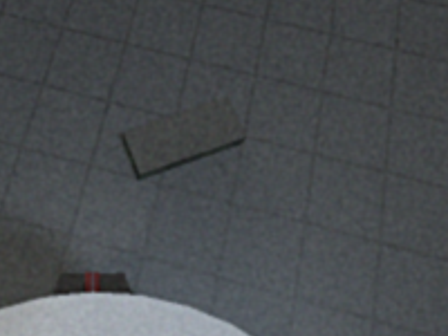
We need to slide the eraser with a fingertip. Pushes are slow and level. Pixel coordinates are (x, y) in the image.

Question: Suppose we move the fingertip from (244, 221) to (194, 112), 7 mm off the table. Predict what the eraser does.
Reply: It slides, and turns counterclockwise by about 35° (seen from above).
